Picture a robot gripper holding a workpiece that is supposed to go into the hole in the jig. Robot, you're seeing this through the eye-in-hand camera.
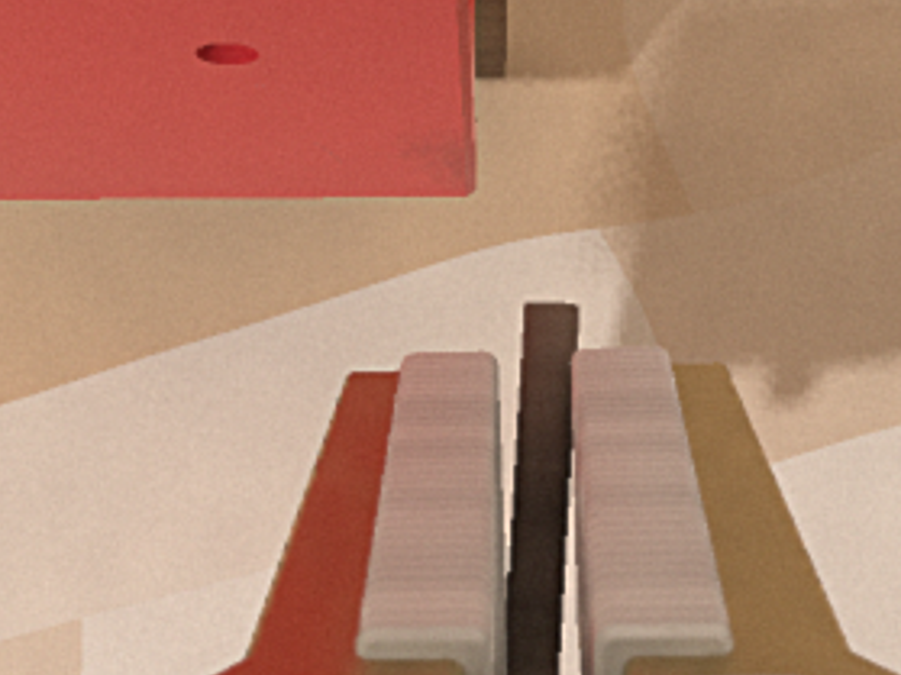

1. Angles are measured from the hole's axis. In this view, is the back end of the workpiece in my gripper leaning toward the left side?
Yes
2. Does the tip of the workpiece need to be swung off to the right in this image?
No.
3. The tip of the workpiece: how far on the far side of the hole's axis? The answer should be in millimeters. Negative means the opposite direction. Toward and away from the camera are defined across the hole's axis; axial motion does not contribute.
13
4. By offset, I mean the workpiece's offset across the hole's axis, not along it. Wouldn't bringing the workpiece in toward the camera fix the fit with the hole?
Yes
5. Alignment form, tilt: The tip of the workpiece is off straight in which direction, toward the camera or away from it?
The tip is off straight by 5° toward the camera.
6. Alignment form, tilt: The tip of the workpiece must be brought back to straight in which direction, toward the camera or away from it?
The tip must be brought back 5° away from the camera.
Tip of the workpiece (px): (552, 305)
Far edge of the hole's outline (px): (230, 65)
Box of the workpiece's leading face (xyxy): [524, 301, 580, 309]
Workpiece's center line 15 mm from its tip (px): (540, 510)
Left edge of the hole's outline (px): (195, 54)
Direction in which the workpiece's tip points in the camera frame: [0.07, -0.98, 0.16]
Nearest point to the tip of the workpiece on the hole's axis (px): (221, 259)
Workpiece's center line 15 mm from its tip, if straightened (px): (554, 510)
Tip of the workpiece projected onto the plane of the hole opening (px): (549, 118)
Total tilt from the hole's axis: 6 degrees
